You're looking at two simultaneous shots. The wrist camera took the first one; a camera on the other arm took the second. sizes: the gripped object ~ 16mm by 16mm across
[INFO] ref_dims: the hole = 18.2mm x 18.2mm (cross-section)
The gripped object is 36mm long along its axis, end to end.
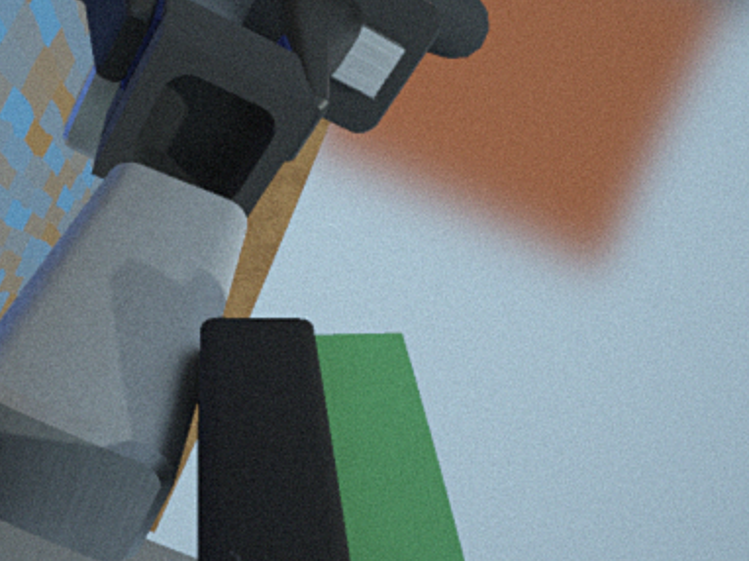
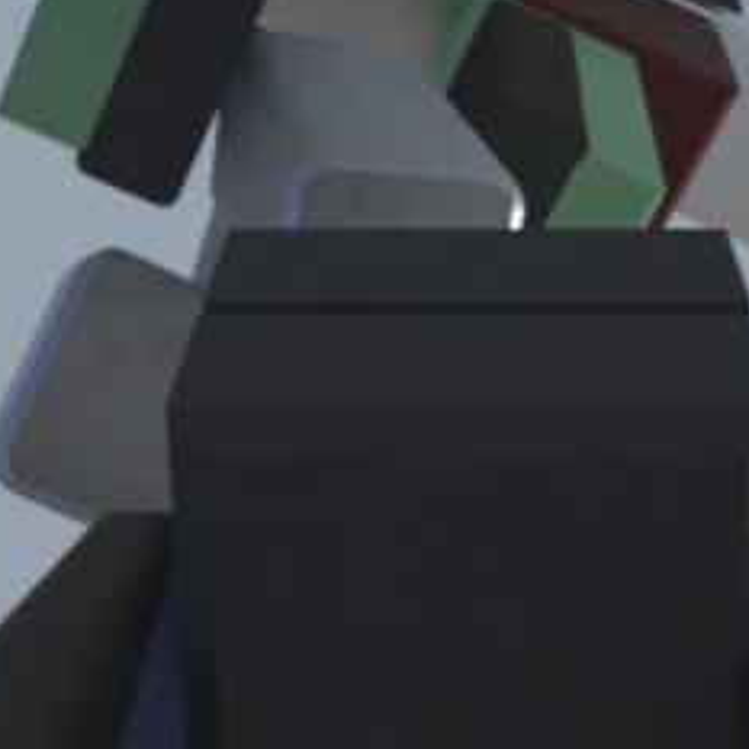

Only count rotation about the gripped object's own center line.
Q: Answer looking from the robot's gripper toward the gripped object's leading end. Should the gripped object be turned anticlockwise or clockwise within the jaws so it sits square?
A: Anticlockwise
